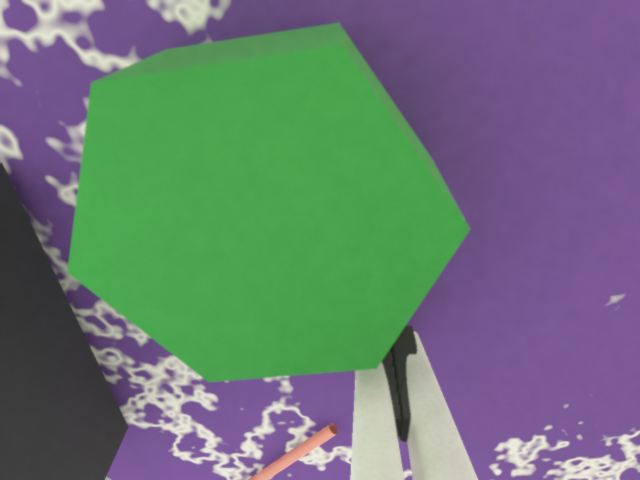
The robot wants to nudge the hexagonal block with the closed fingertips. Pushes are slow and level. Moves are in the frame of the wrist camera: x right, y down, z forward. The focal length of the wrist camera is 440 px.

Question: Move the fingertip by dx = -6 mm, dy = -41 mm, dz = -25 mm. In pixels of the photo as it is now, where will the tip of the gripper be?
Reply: (378, 179)

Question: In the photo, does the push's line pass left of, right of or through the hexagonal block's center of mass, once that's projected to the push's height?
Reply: Right of it

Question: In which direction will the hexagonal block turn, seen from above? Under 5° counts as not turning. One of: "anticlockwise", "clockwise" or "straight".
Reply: anticlockwise

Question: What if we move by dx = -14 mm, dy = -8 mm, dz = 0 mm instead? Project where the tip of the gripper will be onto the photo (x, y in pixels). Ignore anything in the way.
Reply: (338, 309)

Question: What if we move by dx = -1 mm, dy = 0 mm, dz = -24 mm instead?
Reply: (398, 359)
